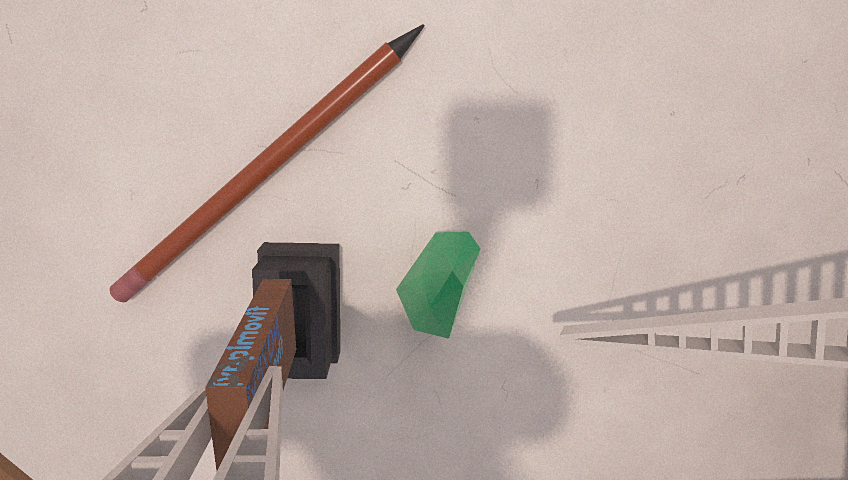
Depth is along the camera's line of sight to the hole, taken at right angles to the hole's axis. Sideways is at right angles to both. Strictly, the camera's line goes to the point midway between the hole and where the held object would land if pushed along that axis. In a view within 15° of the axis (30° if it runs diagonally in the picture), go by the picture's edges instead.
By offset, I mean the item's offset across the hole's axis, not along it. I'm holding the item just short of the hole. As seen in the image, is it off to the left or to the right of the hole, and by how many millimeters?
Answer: To the left, 4 mm
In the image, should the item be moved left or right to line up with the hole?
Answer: Right
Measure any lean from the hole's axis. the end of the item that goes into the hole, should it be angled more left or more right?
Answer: right
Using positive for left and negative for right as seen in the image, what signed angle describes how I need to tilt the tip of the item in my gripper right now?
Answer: -3°
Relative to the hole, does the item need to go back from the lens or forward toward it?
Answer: Back from the lens, 9 mm.
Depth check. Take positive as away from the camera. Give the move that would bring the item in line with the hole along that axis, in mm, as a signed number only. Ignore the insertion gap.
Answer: +9
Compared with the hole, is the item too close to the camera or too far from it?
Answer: Too close
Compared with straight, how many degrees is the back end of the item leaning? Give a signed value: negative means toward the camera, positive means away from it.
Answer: +4°
